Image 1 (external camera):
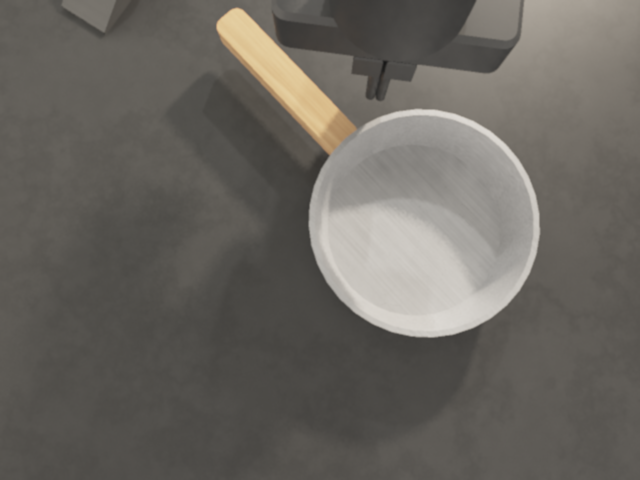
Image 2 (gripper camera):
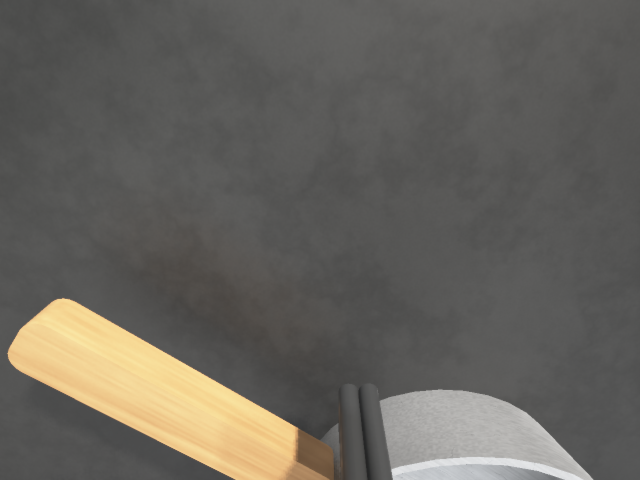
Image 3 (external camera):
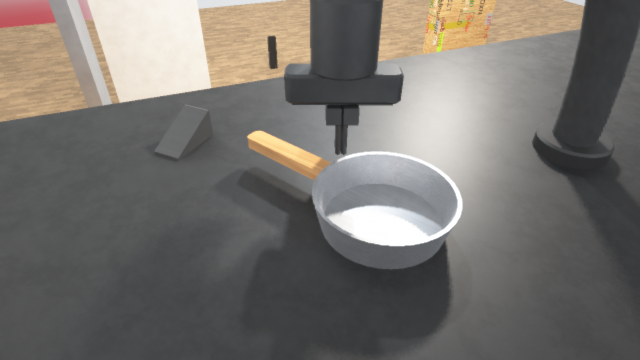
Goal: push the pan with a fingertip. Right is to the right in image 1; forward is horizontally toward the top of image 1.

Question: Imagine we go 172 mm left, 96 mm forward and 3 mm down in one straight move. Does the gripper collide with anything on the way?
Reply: Yes.
